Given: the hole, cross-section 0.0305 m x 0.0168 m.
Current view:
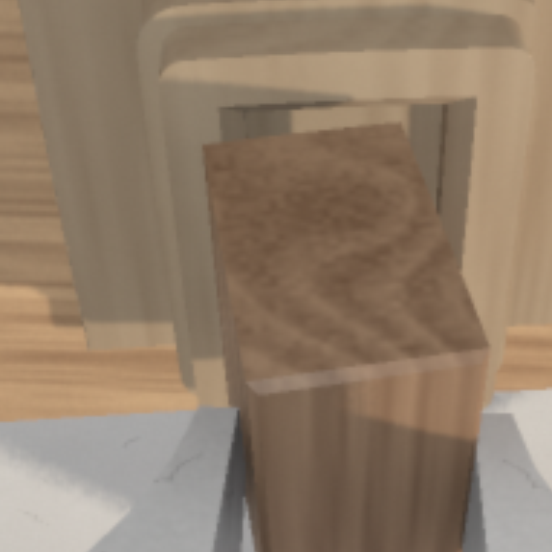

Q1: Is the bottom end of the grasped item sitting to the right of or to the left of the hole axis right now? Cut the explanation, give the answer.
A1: Left
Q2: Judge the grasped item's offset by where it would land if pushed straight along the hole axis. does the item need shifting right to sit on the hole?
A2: yes
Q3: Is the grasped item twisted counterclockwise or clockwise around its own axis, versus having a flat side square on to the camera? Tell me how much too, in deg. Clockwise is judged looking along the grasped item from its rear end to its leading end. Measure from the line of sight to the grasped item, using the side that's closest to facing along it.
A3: Clockwise, 9 degrees
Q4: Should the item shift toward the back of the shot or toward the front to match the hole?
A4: Toward the back
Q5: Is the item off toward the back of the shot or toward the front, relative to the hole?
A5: Toward the front
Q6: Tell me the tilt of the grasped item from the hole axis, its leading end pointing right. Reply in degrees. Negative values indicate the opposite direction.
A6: -6
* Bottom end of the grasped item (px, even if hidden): (305, 267)
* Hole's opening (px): (348, 260)
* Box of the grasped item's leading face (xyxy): [210, 124, 390, 388]
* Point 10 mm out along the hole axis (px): (358, 339)
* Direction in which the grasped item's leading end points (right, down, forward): [-0.19, -0.75, 0.64]
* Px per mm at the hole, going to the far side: 8.3
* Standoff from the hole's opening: 3.3 mm
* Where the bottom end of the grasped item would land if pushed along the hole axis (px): (302, 242)
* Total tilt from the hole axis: 6 degrees
